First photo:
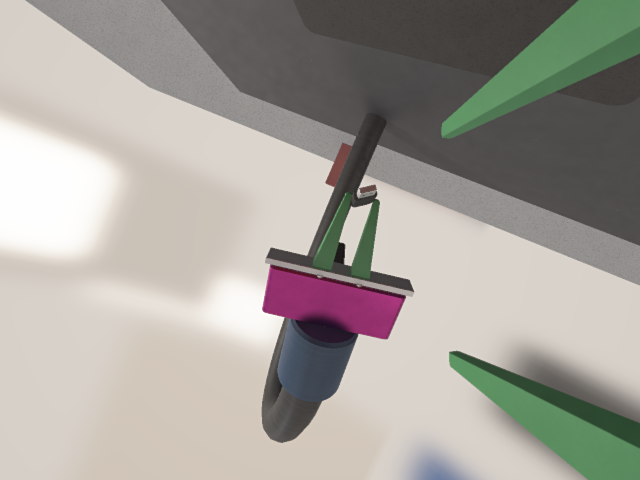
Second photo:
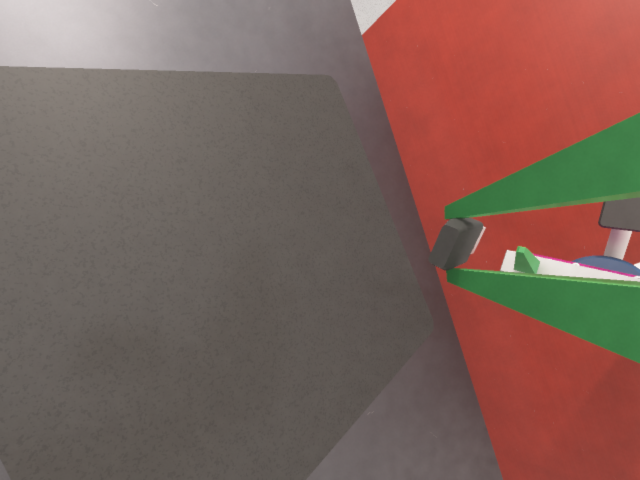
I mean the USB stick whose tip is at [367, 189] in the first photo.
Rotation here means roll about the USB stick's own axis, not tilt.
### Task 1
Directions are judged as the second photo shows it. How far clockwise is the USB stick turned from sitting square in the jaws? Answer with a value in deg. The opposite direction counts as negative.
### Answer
26.4

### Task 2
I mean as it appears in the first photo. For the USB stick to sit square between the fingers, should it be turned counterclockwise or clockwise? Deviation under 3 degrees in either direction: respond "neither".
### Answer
Clockwise

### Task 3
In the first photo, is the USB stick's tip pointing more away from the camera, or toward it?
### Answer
Toward

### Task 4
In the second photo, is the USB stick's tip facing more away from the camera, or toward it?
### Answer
Away
